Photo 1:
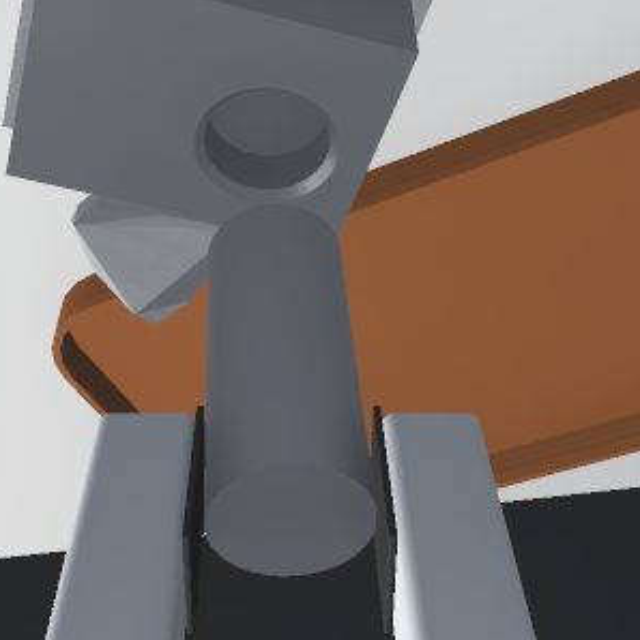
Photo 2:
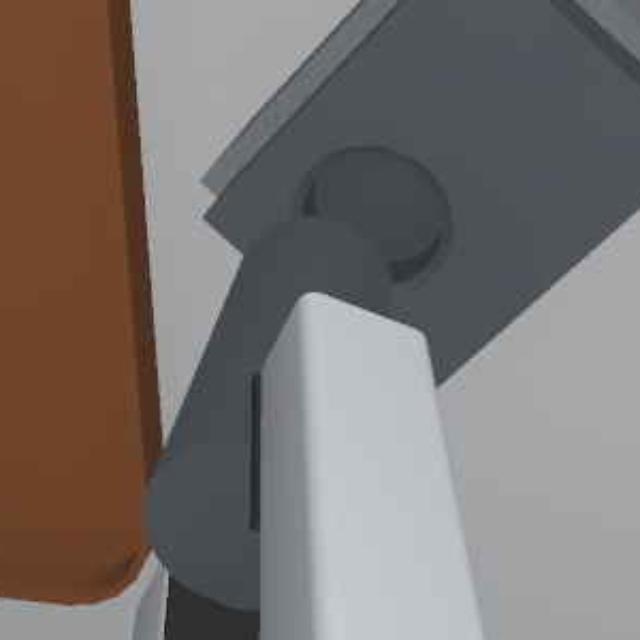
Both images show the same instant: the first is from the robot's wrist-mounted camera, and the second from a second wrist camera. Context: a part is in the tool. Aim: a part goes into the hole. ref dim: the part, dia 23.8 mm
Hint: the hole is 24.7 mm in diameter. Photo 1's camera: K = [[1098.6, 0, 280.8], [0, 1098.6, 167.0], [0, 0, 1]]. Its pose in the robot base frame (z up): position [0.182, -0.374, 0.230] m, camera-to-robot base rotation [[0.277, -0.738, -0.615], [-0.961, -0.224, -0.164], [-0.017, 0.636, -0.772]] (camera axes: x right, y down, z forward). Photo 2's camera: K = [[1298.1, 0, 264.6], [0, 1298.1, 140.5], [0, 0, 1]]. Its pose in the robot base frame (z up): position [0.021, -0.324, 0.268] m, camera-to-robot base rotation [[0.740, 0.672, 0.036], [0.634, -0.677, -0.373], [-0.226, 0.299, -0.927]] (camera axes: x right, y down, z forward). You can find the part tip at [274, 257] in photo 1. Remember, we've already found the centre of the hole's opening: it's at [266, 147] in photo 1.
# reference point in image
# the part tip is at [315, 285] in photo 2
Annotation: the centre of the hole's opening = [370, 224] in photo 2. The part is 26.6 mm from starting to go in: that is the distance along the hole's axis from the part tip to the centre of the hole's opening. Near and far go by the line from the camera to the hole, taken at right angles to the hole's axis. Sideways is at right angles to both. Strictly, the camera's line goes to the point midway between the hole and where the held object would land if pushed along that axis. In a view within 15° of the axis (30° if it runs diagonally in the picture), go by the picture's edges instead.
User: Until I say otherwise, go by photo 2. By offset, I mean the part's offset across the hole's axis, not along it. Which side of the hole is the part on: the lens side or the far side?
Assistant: the far side
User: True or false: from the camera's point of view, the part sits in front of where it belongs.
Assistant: False
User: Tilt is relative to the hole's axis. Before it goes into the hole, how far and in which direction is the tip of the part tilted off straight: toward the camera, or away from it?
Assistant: 4° toward the camera
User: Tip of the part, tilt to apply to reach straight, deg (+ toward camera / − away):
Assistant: -4°
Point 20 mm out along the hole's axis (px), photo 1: [263, 216]
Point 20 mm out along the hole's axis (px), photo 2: [351, 270]
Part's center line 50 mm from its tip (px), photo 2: [254, 491]
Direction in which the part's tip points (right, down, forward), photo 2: [0.18, -0.39, 0.91]
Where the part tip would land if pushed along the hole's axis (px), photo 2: [344, 223]
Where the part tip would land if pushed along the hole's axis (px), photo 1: [277, 163]
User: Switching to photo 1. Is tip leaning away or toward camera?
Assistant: away
